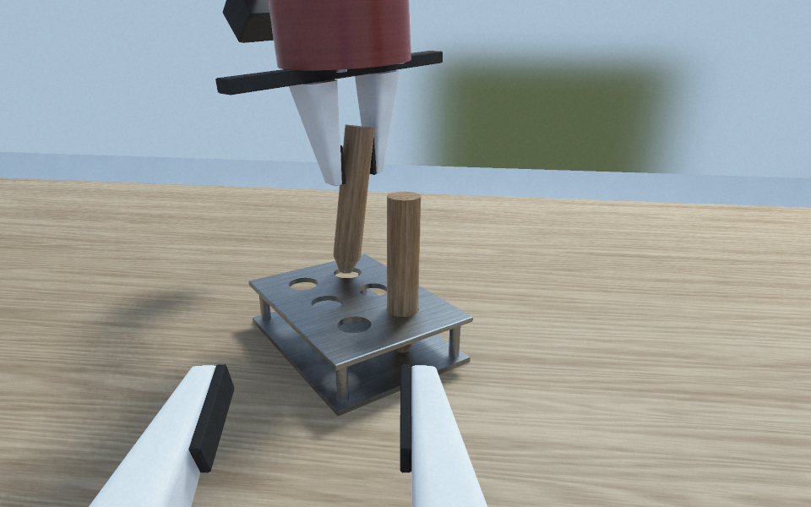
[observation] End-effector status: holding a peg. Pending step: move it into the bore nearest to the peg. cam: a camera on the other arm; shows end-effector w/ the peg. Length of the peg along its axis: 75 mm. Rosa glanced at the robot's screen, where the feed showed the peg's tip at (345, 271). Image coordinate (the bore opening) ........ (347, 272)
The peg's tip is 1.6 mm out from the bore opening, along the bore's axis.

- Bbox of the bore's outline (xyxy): [333, 267, 361, 278]
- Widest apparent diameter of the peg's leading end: 12 px
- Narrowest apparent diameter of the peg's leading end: 4 px
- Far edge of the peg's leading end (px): (345, 269)
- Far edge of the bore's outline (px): (347, 267)
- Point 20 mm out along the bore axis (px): (346, 237)
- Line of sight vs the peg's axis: 72°
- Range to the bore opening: 28.8 cm
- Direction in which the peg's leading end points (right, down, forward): [-0.12, 0.96, 0.27]
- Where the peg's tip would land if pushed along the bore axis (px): (345, 274)
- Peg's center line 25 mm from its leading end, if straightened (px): (344, 226)

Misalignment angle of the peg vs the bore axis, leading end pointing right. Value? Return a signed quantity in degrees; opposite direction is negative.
-7

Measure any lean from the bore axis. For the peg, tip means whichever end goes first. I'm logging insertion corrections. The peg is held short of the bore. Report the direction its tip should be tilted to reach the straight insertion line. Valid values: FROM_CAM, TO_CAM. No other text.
FROM_CAM

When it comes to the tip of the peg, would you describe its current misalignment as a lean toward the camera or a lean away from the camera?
Toward
